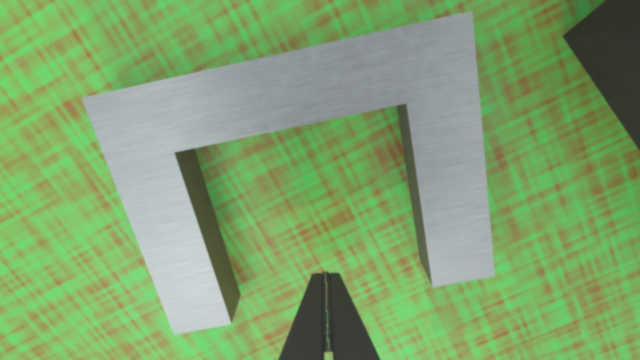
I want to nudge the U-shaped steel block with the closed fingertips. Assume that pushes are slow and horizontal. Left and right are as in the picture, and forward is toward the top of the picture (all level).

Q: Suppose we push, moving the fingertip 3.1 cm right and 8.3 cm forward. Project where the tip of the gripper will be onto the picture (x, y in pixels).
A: [421, 57]

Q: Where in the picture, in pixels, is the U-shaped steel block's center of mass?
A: [298, 158]

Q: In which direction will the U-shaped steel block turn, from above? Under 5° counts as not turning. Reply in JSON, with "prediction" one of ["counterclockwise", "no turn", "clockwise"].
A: {"prediction": "counterclockwise"}

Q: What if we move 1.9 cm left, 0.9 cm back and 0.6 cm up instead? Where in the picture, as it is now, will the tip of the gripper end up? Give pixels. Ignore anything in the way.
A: [275, 307]

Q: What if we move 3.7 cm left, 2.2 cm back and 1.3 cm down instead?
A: [239, 308]

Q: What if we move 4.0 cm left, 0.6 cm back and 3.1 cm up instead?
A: [203, 349]
